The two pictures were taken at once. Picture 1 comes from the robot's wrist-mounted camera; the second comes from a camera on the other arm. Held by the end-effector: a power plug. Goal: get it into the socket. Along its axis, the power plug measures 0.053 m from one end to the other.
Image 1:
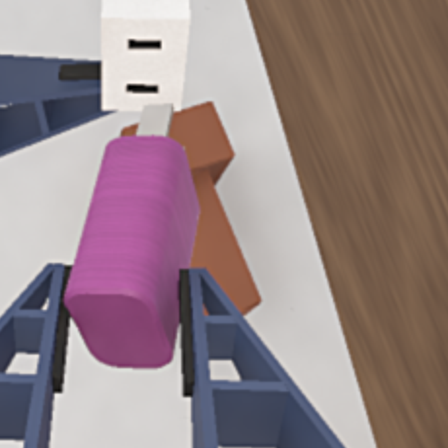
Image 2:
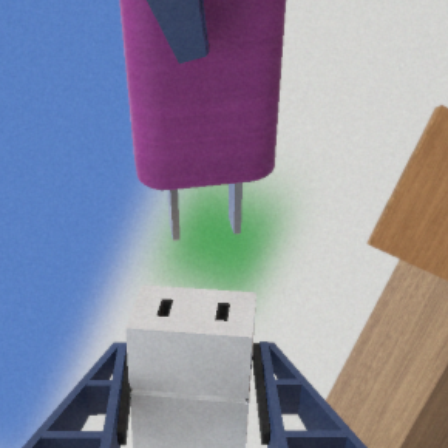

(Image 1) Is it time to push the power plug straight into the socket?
No. Tilt the power plug's rear end 11° right, pivoting on its tip. Roll it 15° clockwise, as seen from its rear end. Move the power plug 4.4 mm left and 2.0 mm closer to the camera. Then push it straight in.
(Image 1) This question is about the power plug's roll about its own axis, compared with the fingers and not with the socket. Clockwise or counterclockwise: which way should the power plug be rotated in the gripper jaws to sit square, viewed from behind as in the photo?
Clockwise
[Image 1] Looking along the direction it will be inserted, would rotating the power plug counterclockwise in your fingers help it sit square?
No
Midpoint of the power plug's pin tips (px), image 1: [165, 127]
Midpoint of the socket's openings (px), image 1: [143, 67]
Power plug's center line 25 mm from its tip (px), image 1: [145, 216]
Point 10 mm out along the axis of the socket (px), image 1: [144, 98]
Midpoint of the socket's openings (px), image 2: [193, 309]
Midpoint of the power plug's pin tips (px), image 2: [204, 229]
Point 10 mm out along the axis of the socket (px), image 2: [194, 268]
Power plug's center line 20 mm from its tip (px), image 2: [203, 141]
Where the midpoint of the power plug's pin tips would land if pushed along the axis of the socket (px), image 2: [203, 299]
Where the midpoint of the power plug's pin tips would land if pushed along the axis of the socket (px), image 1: [163, 73]
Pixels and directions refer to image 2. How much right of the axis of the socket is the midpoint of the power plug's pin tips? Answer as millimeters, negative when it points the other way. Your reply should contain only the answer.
2.1
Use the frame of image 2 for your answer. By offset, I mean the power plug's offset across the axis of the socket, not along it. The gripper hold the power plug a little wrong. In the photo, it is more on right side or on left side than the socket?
Right side
